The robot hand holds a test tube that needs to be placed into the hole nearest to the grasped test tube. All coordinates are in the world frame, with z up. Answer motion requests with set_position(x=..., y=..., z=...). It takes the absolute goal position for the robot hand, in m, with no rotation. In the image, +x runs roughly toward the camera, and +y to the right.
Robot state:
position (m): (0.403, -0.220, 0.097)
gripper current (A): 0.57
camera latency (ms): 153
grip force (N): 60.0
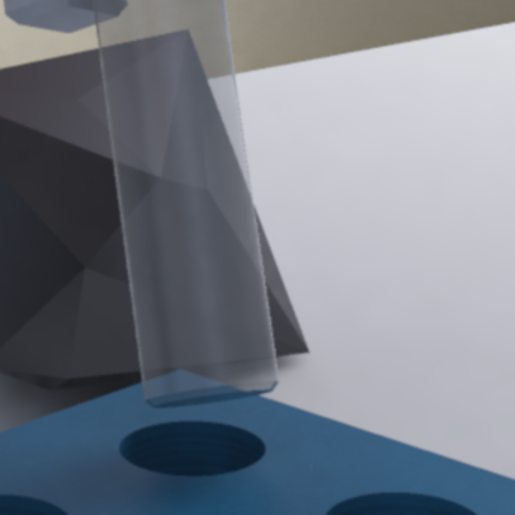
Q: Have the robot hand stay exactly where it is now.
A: set_position(x=0.403, y=-0.220, z=0.097)
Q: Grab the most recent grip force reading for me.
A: 60.0 N
